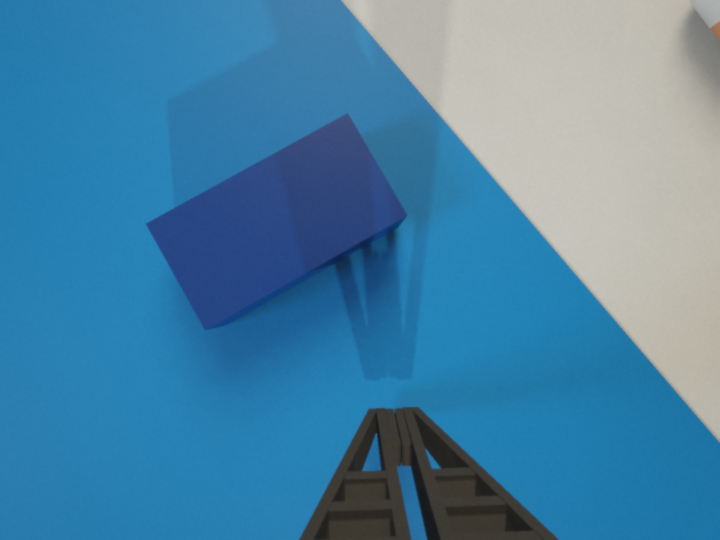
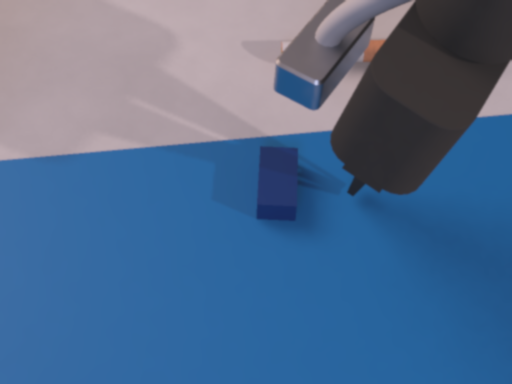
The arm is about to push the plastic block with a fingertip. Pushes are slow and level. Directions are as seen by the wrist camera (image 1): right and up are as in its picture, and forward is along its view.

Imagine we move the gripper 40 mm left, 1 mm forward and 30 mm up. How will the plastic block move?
It slides, and turns clockwise by about 25° (seen from above).
